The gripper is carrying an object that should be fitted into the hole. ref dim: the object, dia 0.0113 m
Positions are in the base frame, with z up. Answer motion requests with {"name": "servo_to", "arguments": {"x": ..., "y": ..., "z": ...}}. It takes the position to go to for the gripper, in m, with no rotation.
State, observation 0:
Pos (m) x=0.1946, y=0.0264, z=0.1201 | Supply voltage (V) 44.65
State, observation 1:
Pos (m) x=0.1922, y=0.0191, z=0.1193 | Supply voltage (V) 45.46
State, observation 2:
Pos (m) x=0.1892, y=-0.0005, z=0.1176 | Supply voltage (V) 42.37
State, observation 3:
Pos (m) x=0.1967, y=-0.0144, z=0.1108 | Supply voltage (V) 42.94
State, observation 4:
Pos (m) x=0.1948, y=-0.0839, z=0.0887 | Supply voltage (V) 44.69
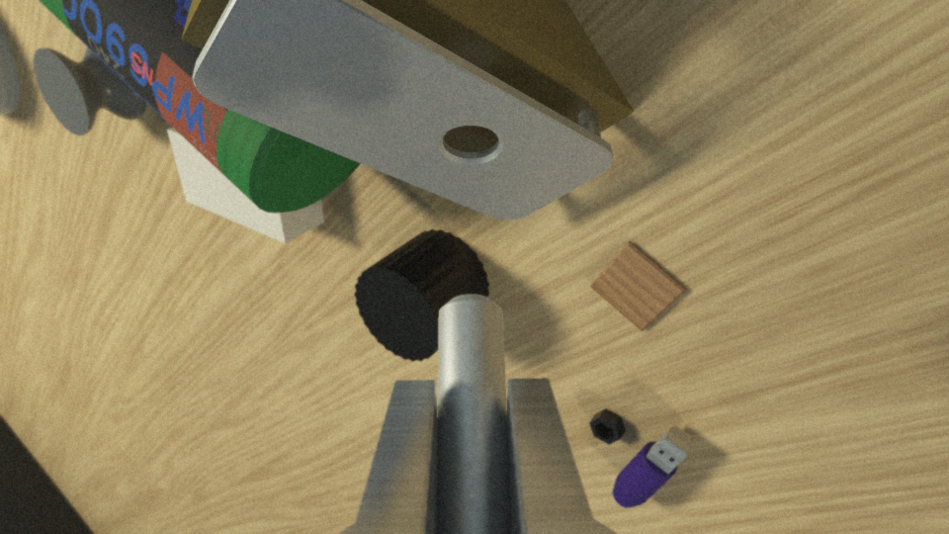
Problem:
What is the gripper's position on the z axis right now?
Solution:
0.0887 m
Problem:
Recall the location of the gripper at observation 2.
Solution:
x=0.1892, y=-0.0005, z=0.1176
